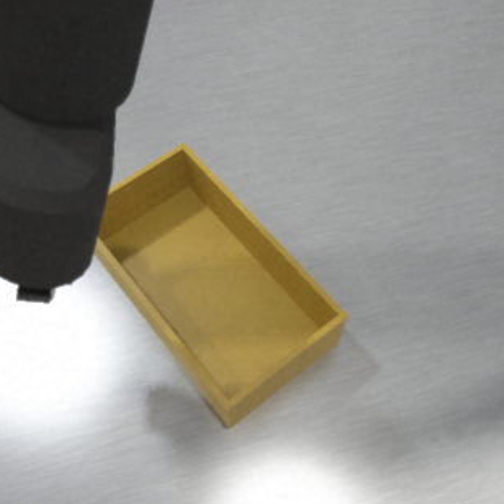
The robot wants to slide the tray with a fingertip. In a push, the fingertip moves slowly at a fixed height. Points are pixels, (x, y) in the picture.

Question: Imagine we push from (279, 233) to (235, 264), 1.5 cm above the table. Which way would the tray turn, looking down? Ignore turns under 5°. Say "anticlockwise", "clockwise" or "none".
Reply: none
